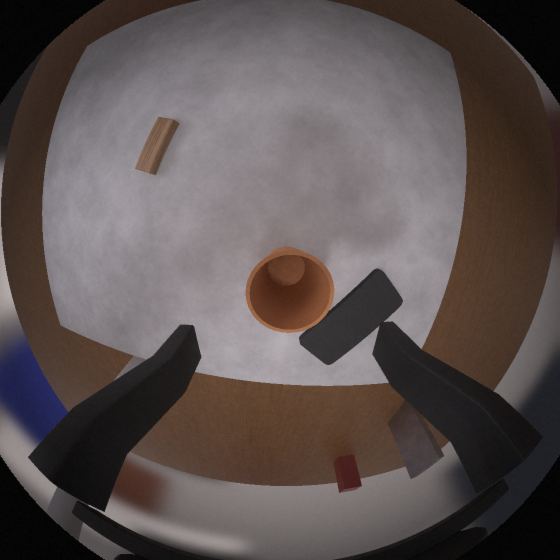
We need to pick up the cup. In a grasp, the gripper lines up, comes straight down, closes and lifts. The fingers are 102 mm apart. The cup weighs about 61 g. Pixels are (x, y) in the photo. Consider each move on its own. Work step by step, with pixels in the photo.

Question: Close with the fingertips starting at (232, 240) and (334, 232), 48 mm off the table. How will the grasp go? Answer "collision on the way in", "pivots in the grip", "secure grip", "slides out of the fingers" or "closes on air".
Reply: Way in: clear.
The fingers overlap it by 41 mm from their tips.
They meet a corner or a slope.
That's too steep for friction to hold.
Answer: slides out of the fingers

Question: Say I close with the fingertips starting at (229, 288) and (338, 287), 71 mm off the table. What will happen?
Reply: Way in: clear.
The fingers overlap it by 18 mm from their tips.
Width at the pads: 74 mm
Once gripped, the pads press on it head-on.
Weight: about 61 g
Center of mass: (287, 277), 2 mm horizontally from the middle of where it's gripped
The pads can hold that.
Answer: It's held firmly, and lifts cleanly.
